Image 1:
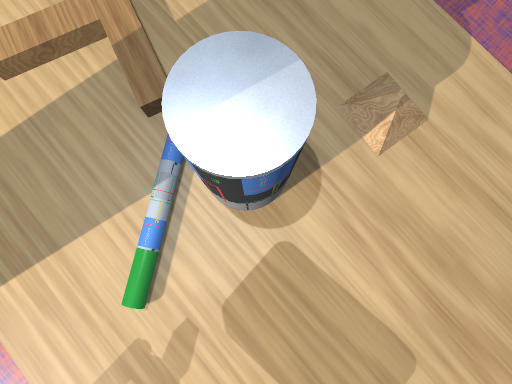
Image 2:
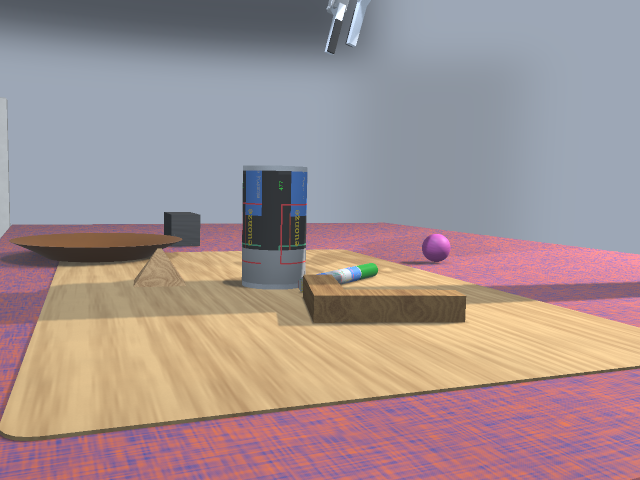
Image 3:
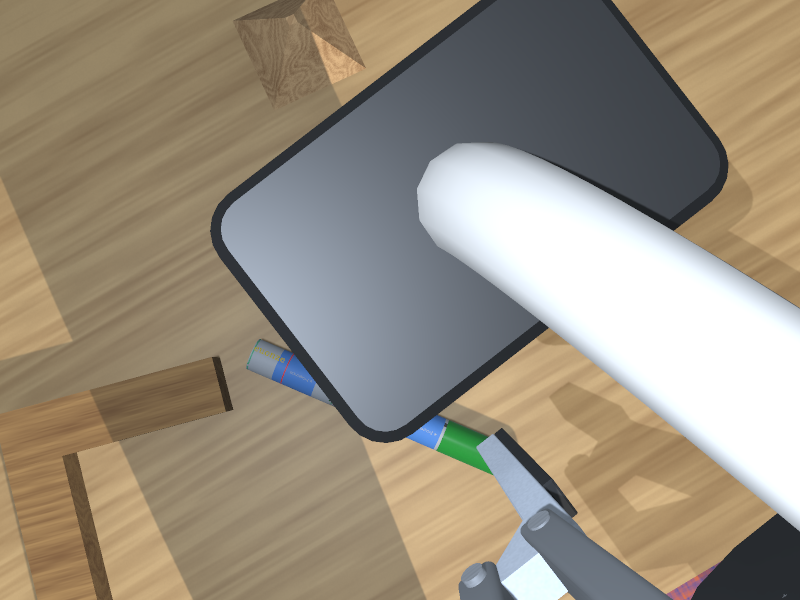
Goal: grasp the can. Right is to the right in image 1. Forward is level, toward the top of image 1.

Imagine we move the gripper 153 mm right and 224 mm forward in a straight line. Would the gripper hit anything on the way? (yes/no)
no
